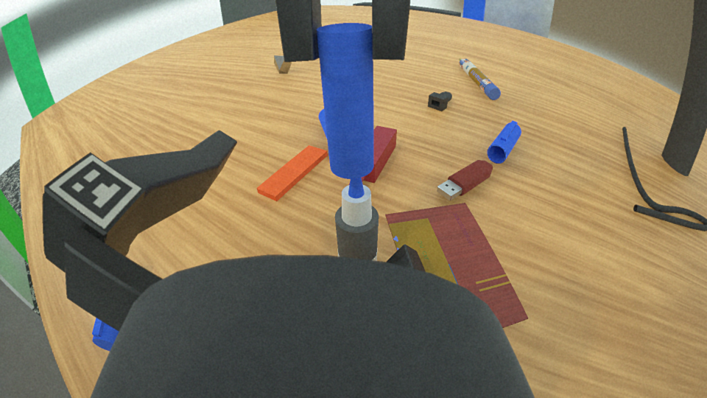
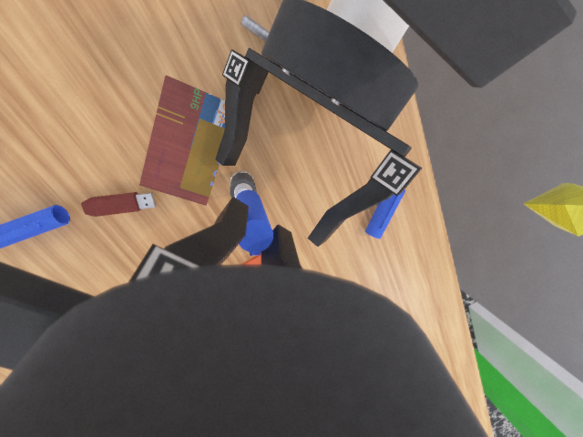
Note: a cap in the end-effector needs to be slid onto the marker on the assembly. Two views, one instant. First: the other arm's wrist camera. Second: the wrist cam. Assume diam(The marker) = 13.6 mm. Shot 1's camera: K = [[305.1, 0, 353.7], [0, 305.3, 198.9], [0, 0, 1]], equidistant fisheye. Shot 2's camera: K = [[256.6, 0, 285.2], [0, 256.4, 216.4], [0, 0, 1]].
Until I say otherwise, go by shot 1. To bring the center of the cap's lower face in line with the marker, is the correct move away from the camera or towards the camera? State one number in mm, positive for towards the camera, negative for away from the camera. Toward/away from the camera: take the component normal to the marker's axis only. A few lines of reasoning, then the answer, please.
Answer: Shot 1: leading end at (351, 165), marker at (355, 176)
Shot 2: leading end at (248, 202), marker at (244, 200)
Let g be the gap along the axis, d the offset away from shot 1's camera, and s the offset to the right in shot 1
s ≈ -1.4 mm
In shot 1 it looks 4.0 mm out along the axis: 0.79 g + 0.61 d = 4.0
In shot 2 it looks 1.1 mm out along the axis: 0.3 g + 0.8 d - 0.52 s = 1.1
Solving: g = 6.6 mm, d = -2.0 mm
So: -2.0
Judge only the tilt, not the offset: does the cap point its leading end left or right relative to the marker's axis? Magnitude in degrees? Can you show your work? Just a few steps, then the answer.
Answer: Leading end at (351, 165)
50 mm back along its center line: (344, 32)
If it were straight, that would be at (347, 32)
The difference has a component of 2.6 px left
At about 3.36 px/mm, that's 2.6 / 3.36 = 0.8 mm
Its back end leans asin(0.8 / 50) = 1° that way, so its leading end points right
So: right, 1°
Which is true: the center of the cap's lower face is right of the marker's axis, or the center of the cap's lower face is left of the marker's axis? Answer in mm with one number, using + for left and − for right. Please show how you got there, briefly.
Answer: Leading end at (351, 165), marker at (355, 176)
Gap along the axis ≈ 6.6 mm
Pushed straight on, it lands at (352, 179)
Its miss has a component of 3.6 px left
Scale that way ≈ 2.53 px/mm
Offset = 3.6 / 2.53 = 1.4 mm
So: +1.4
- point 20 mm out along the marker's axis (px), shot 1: (354, 132)
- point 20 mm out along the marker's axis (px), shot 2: (245, 211)
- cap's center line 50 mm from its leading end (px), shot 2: (255, 234)
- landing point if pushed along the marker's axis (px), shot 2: (247, 199)
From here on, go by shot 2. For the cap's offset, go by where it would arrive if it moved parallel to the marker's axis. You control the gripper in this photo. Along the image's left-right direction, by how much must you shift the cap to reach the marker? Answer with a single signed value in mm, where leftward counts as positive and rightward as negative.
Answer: +2.3 mm
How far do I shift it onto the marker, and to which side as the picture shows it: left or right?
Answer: 2.3 mm to the left
